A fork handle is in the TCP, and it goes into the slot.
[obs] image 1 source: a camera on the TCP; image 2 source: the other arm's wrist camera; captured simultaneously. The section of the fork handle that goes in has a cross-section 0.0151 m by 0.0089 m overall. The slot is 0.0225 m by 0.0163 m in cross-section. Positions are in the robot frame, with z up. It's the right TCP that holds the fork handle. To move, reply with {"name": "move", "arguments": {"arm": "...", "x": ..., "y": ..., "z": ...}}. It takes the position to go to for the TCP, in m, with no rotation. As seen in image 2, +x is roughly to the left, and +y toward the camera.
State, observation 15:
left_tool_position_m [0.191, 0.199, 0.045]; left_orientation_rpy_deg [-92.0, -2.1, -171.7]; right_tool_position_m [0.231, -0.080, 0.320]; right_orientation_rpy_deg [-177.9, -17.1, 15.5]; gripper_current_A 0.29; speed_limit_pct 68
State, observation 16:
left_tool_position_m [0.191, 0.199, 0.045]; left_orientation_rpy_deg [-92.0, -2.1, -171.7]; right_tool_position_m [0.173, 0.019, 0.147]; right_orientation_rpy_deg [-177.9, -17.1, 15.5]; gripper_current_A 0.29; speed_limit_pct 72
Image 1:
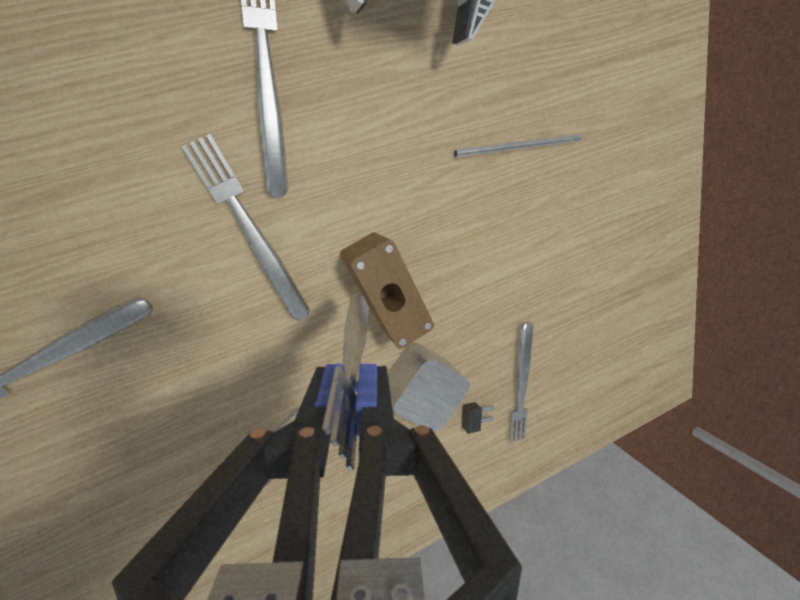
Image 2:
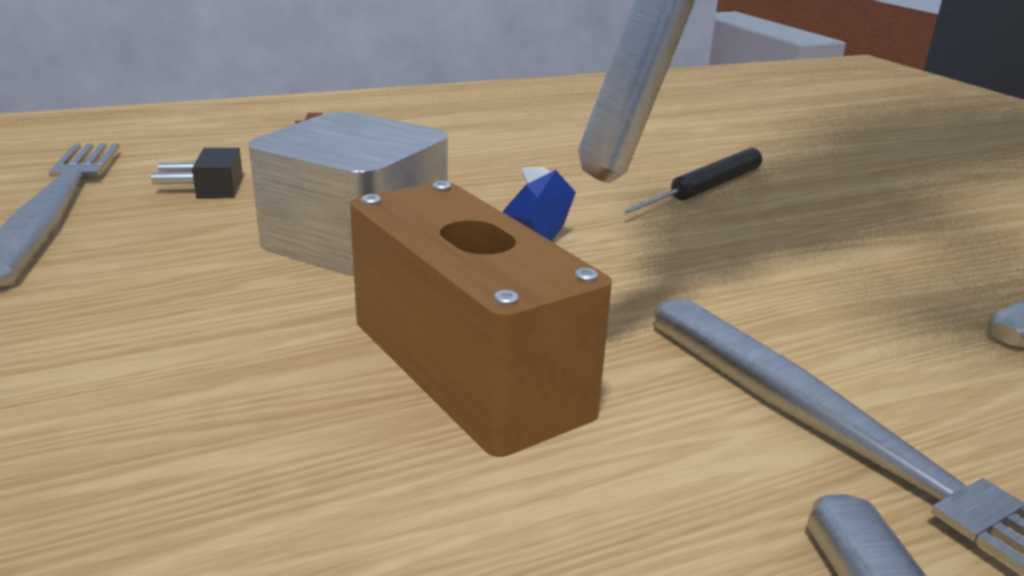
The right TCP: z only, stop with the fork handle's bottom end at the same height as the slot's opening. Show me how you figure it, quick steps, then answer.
Now at [0.173, 0.019, 0.147]
Move by [0.000, 0.000, -0.018]
x: 0.173 + 0.000 = 0.173
y: 0.019 + 0.000 = 0.019
z: 0.147 - 0.018 = 0.129
Answer: {"name": "move", "arguments": {"arm": "right", "x": 0.173, "y": 0.019, "z": 0.129}}
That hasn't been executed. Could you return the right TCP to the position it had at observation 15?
{"name": "move", "arguments": {"arm": "right", "x": 0.231, "y": -0.080, "z": 0.320}}
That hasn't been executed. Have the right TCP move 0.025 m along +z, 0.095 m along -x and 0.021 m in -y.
{"name": "move", "arguments": {"arm": "right", "x": 0.078, "y": -0.002, "z": 0.172}}
